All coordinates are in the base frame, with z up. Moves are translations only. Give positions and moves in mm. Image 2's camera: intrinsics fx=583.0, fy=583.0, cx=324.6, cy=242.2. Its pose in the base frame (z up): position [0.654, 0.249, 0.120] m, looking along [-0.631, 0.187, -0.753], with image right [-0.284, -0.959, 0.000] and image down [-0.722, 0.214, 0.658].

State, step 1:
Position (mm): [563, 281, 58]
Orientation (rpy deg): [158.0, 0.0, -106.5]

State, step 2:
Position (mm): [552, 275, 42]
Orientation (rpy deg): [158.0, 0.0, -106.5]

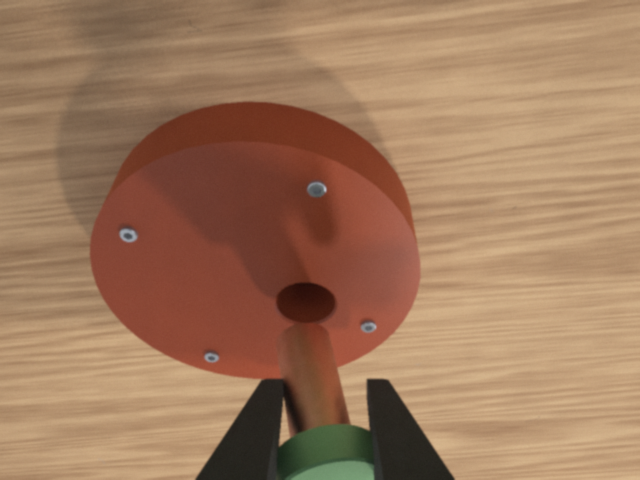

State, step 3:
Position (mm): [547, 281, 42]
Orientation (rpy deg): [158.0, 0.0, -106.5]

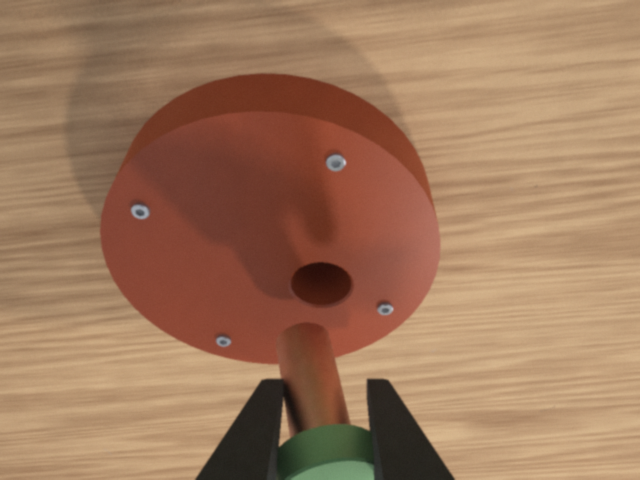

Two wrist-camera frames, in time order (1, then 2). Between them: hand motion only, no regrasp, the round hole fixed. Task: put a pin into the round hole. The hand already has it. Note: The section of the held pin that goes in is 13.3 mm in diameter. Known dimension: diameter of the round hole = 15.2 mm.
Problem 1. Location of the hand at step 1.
[563, 281, 58]

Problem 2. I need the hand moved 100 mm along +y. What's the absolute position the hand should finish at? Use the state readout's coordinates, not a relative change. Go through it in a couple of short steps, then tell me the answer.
Now at [547, 281, 42]
Move by [0, 100, 0]
x: 547 + 0 = 547
y: 281 + 100 = 381
z: 42 + 0 = 42
Answer: [547, 381, 42]
